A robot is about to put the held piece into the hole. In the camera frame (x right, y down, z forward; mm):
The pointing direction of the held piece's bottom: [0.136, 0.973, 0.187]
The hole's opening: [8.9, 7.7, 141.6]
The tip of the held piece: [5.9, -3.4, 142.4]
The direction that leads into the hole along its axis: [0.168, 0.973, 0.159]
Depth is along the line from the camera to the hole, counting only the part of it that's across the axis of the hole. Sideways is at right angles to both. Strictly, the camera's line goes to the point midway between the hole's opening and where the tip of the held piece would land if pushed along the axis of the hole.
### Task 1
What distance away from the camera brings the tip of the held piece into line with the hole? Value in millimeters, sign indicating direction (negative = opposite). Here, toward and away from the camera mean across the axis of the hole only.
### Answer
-3
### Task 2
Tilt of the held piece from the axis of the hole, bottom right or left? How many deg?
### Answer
left, 2 degrees
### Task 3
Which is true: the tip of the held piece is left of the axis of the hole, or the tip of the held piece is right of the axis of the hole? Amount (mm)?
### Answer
left, 1 mm
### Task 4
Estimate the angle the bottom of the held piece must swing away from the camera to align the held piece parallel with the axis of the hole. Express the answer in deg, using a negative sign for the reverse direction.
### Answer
-2
